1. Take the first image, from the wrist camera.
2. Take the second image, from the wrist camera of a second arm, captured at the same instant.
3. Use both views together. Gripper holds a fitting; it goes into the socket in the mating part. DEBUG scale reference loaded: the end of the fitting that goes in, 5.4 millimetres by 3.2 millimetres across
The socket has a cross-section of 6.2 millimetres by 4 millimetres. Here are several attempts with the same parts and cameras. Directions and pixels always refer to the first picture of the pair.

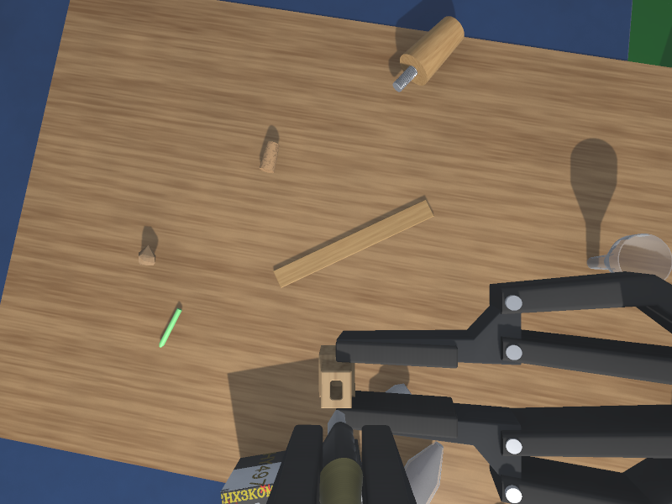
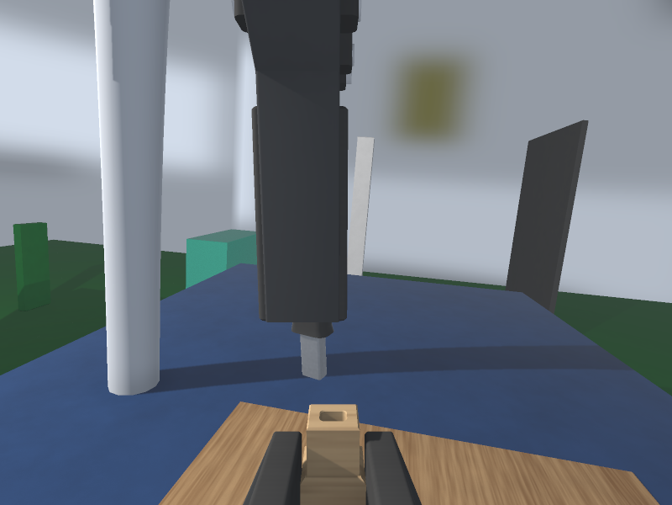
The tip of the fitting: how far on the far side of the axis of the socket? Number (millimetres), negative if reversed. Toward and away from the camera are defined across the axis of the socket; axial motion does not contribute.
4.4
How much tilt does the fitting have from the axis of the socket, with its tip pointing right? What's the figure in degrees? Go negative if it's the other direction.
-3
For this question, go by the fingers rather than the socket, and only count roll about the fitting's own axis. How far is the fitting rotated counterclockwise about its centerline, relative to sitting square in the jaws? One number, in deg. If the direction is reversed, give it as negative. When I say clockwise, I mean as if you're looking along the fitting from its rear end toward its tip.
-31
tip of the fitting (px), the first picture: x=336, y=419
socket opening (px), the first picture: x=336, y=390

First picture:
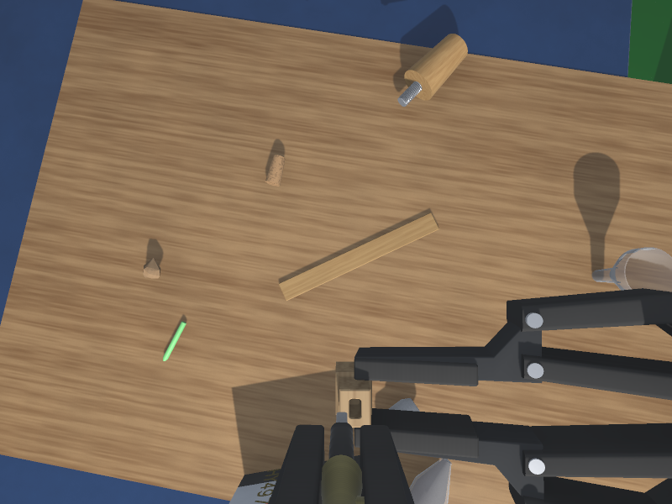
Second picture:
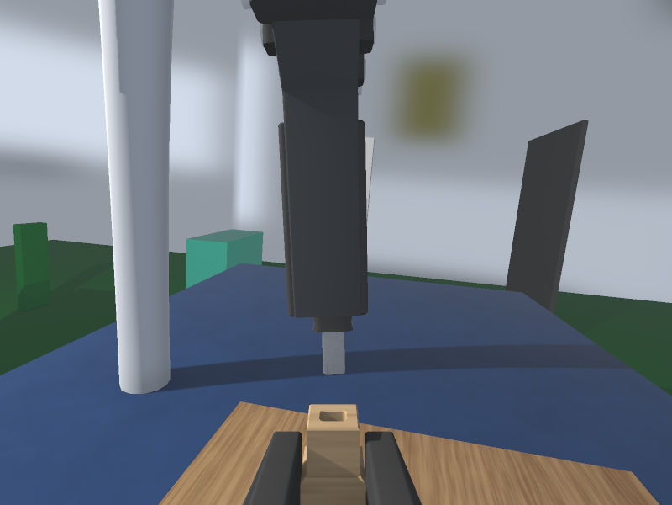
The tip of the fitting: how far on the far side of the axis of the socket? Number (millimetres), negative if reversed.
-0.4
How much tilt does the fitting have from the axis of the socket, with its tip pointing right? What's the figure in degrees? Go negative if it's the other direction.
0
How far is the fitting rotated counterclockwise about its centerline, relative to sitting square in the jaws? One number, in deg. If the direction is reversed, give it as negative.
0
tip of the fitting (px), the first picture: x=341, y=420
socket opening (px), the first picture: x=355, y=408

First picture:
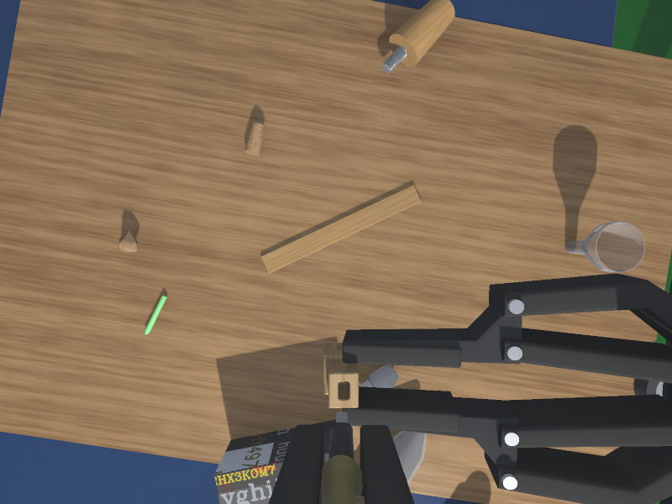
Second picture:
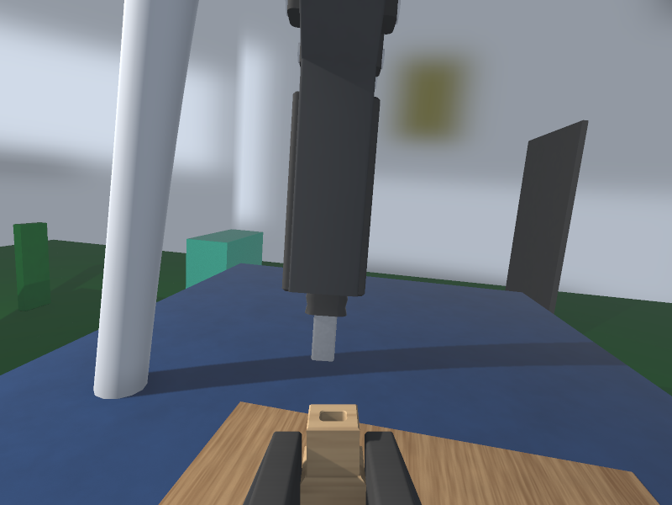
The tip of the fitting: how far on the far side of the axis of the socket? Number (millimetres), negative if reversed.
2.3
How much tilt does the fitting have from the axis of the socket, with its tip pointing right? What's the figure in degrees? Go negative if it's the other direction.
3
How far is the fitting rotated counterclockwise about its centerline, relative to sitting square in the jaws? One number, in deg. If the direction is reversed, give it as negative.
0
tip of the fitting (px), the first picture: x=341, y=420
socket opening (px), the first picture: x=343, y=390
